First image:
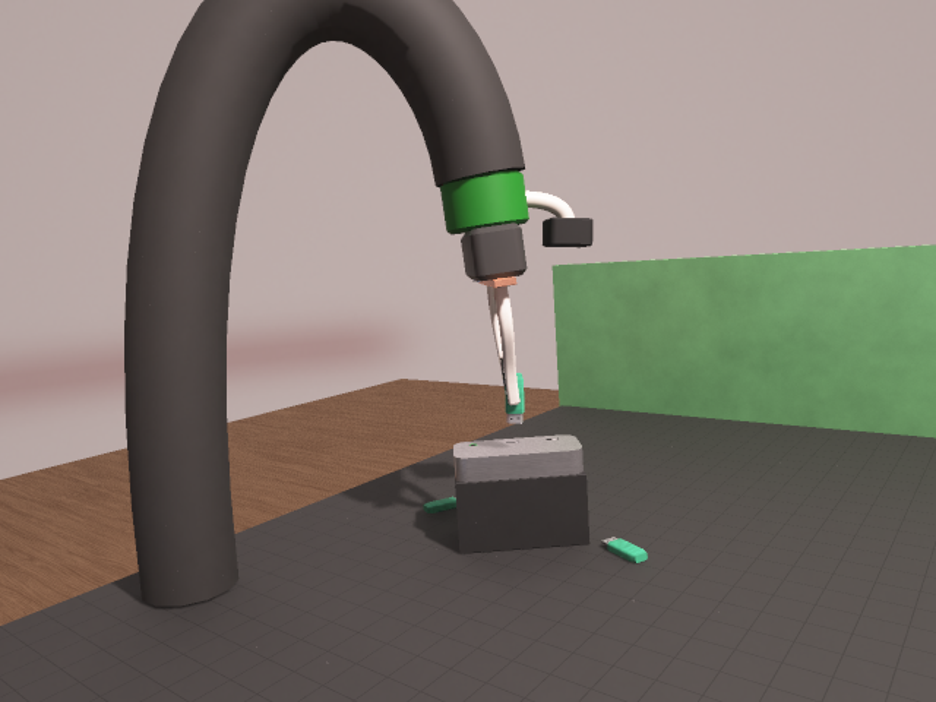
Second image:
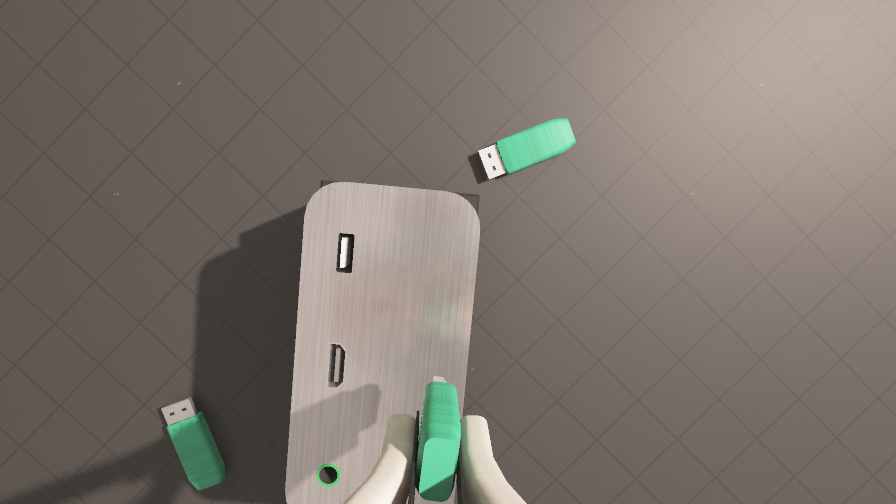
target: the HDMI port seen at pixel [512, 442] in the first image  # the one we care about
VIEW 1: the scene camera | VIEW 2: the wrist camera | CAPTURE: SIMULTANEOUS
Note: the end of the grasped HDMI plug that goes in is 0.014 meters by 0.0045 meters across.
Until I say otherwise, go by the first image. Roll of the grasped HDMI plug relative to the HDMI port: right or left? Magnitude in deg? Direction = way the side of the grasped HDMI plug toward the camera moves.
2.2° left

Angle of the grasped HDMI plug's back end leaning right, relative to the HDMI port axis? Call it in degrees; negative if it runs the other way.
2.6

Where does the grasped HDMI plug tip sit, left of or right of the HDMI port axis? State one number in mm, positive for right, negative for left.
3.1

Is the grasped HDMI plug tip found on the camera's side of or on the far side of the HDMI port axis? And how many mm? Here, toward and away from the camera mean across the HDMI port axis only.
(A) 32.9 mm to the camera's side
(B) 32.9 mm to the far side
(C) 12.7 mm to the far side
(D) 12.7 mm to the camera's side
A

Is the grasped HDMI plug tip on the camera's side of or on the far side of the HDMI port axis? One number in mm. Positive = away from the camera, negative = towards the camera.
-32.9
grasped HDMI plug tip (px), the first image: (514, 422)
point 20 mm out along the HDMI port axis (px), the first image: (511, 421)
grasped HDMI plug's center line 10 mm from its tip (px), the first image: (514, 411)
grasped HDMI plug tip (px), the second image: (438, 401)
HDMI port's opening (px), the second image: (336, 366)
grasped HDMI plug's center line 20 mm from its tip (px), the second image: (438, 427)
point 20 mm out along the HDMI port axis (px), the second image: (323, 386)
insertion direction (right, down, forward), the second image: [-0.02, -0.08, 1.00]
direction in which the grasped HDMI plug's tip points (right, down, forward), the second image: [-0.02, -0.04, 1.00]
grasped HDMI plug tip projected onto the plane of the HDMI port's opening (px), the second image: (438, 372)
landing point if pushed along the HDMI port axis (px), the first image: (516, 451)
